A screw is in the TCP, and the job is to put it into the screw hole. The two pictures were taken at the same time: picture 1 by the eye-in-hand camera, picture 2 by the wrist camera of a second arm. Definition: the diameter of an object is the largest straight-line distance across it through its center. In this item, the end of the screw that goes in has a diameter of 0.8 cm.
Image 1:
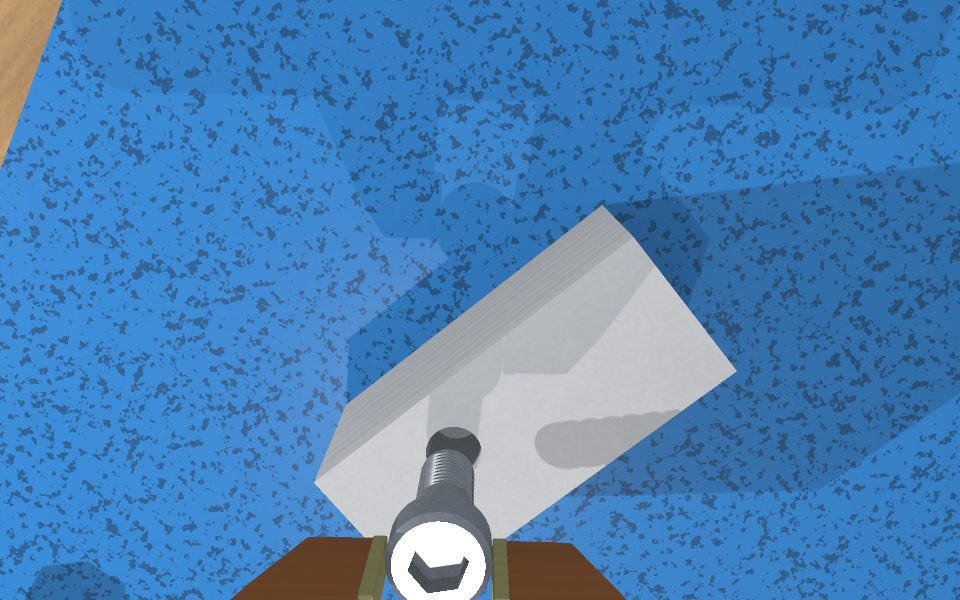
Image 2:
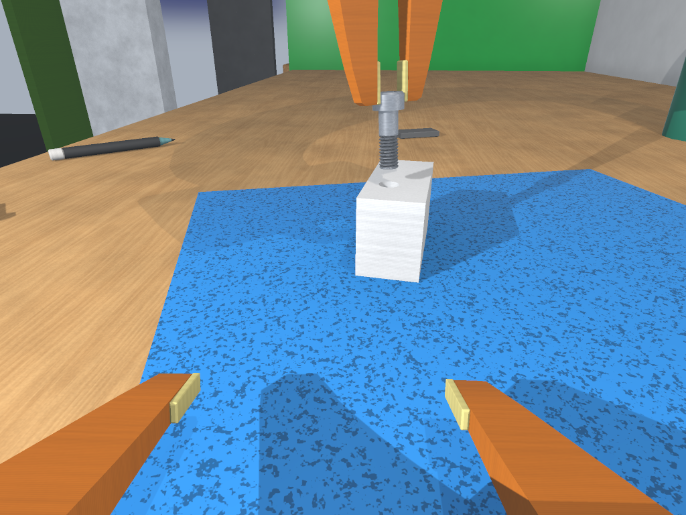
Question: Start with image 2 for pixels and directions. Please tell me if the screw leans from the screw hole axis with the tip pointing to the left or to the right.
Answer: right
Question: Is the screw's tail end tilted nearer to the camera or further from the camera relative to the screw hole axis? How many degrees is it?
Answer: further, 3 deg
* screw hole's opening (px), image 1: (453, 452)
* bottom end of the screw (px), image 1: (447, 473)
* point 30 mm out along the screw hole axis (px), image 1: (446, 554)
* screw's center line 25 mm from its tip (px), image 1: (439, 549)
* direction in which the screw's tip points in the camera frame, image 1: [0.00, -0.17, 0.99]
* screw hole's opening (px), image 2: (389, 184)
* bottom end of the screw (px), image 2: (388, 167)
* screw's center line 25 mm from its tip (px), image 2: (388, 103)
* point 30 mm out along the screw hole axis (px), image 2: (392, 109)
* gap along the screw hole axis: 7 mm
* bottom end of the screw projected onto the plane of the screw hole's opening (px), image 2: (387, 184)
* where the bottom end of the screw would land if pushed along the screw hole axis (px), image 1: (449, 453)
